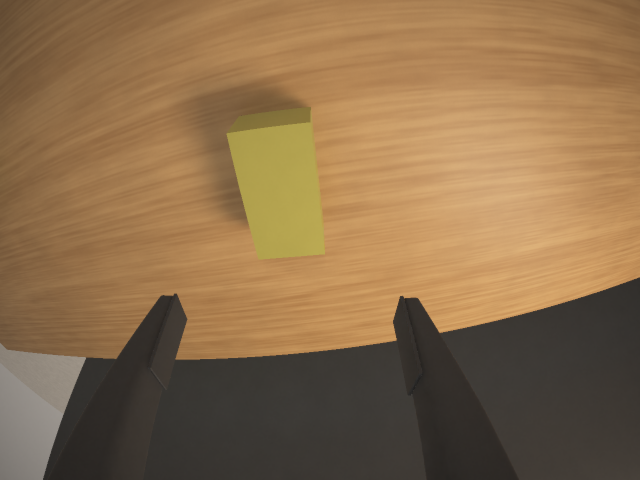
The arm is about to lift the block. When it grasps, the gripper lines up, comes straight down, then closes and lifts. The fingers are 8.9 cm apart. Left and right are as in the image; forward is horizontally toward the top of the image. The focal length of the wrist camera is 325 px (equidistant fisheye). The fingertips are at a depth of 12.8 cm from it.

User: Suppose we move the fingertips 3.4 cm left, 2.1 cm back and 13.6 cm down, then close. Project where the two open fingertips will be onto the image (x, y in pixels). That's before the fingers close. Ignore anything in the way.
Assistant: [202, 192] and [313, 191]

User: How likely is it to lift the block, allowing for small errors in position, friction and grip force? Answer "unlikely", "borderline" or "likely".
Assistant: unlikely
